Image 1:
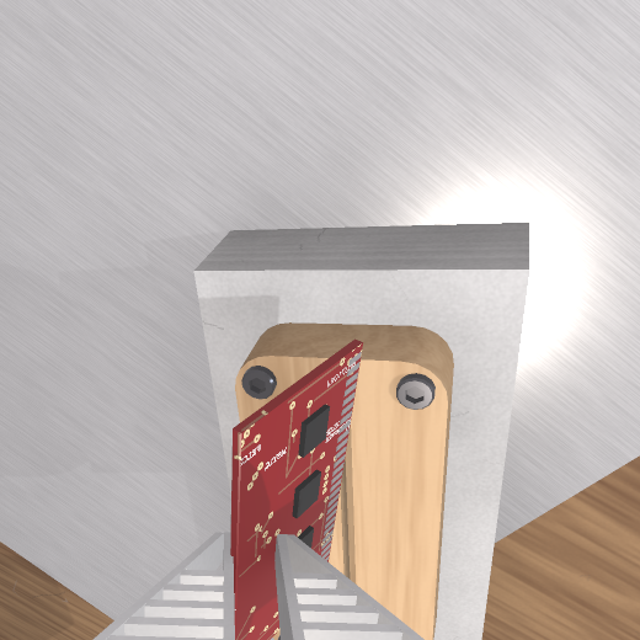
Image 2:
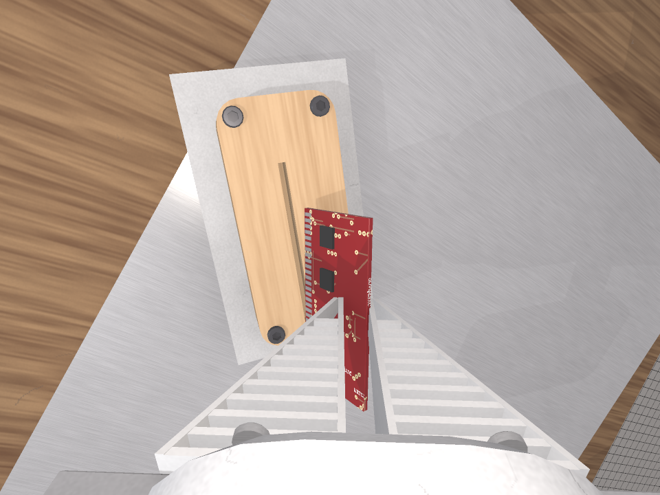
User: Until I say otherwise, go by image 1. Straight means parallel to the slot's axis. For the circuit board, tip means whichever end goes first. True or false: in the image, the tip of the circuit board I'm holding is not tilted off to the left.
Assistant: True
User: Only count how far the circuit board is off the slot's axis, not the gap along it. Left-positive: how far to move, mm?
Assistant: -3.7 mm
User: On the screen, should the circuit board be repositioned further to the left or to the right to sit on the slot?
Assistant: It should be repositioned further to the right.
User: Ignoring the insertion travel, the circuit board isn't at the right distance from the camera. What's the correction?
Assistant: Move it farther from the camera.
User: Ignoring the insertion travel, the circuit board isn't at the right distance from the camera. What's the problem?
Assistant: It's too close to the camera.
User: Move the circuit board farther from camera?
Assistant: Yes
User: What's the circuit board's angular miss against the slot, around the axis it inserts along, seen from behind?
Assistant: 9 degrees clockwise
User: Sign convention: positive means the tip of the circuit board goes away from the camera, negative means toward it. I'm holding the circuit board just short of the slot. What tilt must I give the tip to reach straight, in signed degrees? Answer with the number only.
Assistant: 4
